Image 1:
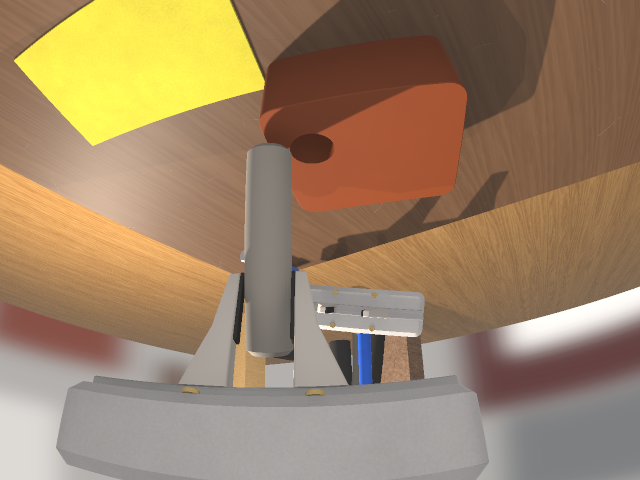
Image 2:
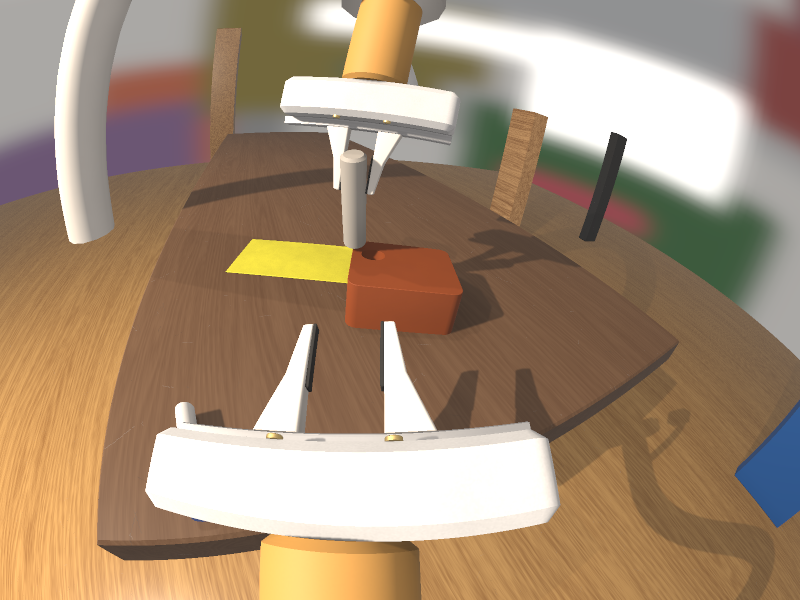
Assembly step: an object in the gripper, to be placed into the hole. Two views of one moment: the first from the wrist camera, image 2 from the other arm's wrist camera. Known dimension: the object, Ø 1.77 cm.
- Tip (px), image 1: (269, 149)
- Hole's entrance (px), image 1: (312, 149)
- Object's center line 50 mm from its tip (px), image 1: (268, 276)
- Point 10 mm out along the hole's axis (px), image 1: (312, 167)
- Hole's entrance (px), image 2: (373, 254)
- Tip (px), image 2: (354, 243)
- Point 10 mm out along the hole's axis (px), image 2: (374, 243)
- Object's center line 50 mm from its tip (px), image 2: (353, 190)
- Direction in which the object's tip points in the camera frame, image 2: [-0.08, 0.62, 0.78]
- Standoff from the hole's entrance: 4.5 mm
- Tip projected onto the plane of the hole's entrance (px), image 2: (354, 248)
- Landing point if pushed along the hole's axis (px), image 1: (269, 141)

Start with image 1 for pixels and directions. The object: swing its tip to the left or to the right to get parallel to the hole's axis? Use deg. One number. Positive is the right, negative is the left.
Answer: 1

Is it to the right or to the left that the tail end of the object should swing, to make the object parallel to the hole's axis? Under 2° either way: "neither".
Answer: neither

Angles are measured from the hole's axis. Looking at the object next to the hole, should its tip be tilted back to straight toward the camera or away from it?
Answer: Its tip should be tilted back away from the camera.

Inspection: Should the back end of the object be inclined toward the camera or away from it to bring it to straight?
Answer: The back end should be inclined 19° toward the camera.

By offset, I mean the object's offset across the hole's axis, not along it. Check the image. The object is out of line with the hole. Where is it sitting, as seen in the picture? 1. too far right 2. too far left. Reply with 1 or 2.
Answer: 2

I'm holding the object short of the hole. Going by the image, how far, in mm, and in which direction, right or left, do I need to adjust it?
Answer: 17.5 mm, right

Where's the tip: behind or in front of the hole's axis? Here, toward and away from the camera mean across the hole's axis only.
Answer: In front

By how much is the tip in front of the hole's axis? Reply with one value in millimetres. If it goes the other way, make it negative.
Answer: 3.9

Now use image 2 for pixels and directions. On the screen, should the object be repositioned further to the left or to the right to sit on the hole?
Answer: It should be repositioned further to the right.

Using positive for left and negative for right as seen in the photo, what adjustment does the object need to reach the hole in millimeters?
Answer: -15.4 mm
